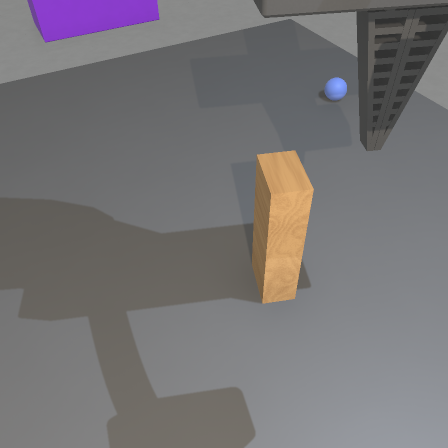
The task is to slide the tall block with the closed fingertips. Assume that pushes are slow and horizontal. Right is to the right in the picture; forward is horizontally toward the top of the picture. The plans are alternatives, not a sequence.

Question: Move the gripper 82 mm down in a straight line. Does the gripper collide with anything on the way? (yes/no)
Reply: no

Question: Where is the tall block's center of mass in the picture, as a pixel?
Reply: [277, 233]

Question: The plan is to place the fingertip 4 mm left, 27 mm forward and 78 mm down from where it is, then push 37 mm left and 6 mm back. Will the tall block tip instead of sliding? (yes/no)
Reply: yes
